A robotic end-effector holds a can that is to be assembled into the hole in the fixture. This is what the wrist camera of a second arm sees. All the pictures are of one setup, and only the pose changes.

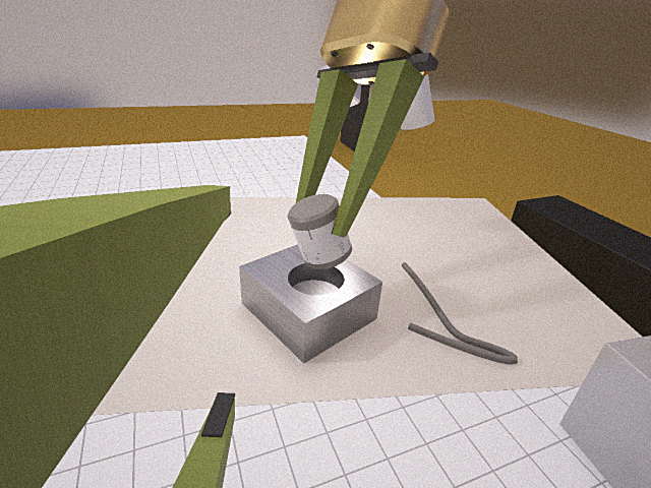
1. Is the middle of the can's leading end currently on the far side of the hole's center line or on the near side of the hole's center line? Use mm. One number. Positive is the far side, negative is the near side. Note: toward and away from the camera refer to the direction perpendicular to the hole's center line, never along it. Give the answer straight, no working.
12
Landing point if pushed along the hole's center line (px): (328, 269)
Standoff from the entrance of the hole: 12 mm

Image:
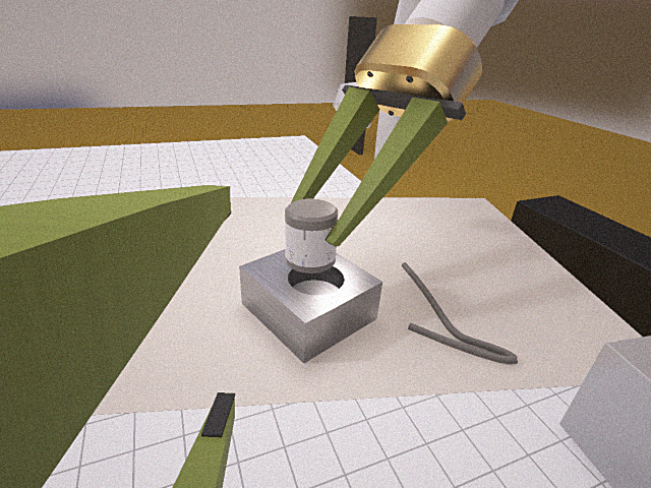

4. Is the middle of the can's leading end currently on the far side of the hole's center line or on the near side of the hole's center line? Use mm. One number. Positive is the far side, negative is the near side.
8
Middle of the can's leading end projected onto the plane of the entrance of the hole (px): (310, 271)
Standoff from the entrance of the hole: 8 mm

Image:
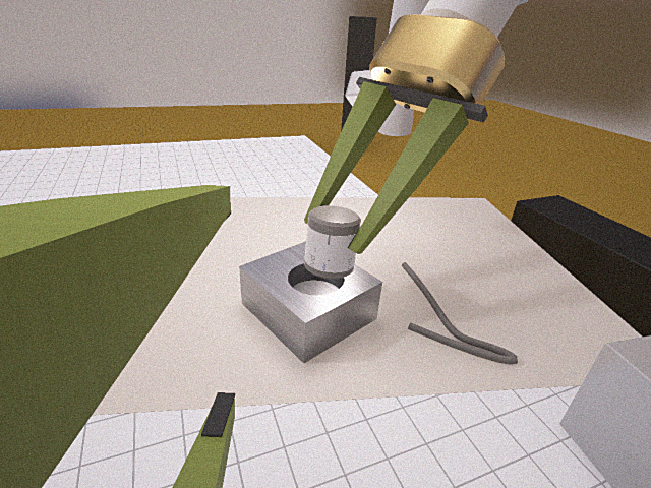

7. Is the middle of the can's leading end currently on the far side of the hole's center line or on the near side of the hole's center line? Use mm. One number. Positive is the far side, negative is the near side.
8
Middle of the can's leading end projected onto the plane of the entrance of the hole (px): (328, 272)
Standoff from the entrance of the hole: 4 mm

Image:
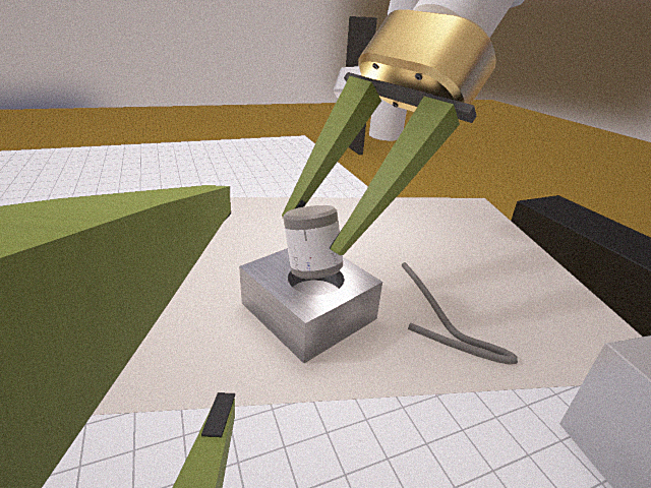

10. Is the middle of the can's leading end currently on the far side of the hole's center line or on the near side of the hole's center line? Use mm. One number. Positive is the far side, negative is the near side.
-6
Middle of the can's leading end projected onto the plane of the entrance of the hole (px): (317, 282)
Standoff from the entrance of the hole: 11 mm

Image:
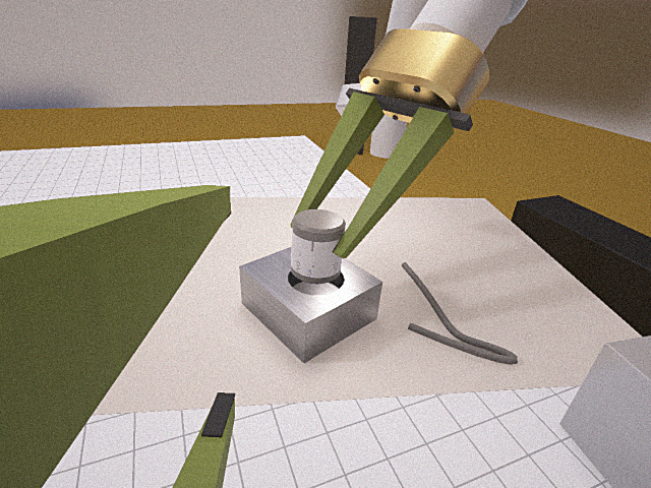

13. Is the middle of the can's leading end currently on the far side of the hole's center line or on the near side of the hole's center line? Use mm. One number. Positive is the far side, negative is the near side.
5
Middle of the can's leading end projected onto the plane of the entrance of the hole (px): (315, 273)
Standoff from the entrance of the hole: 2 mm

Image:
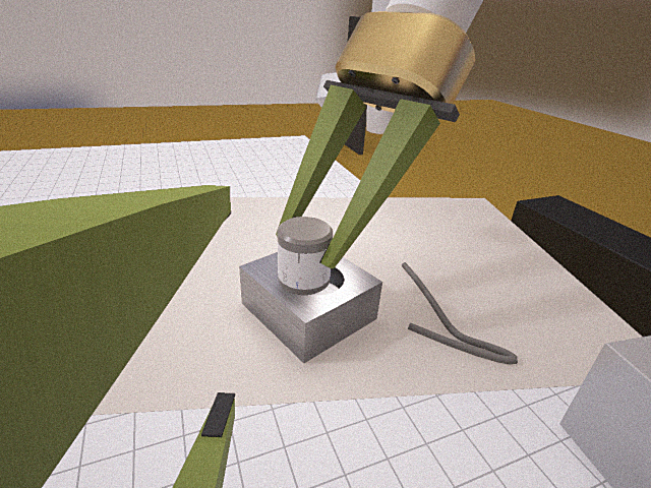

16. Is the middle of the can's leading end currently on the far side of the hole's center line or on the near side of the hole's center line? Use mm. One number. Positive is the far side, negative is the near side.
-6
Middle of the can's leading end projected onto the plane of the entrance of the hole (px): (304, 282)
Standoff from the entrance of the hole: 2 mm

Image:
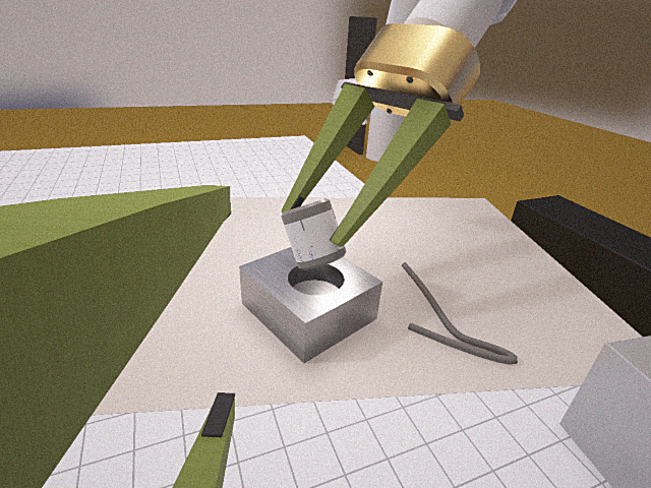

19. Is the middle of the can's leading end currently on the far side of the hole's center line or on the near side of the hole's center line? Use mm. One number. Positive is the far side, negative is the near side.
4
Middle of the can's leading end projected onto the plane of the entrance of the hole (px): (322, 274)
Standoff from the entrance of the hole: 11 mm

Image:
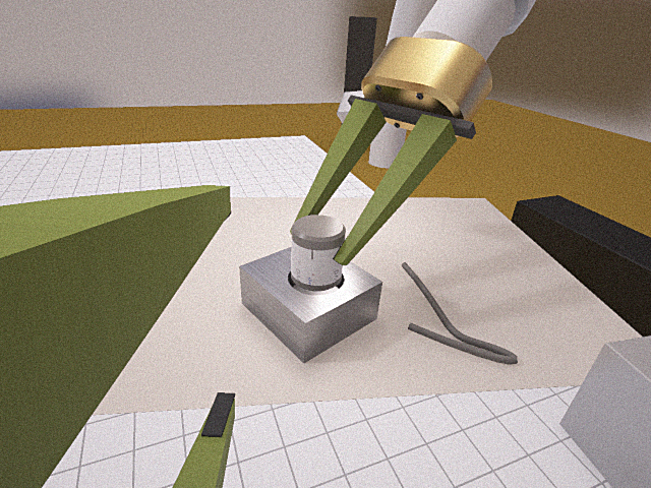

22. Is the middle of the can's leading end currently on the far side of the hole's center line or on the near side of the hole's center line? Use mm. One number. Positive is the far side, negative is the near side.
0
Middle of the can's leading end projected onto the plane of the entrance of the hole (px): (316, 277)
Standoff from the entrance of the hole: 0 mm
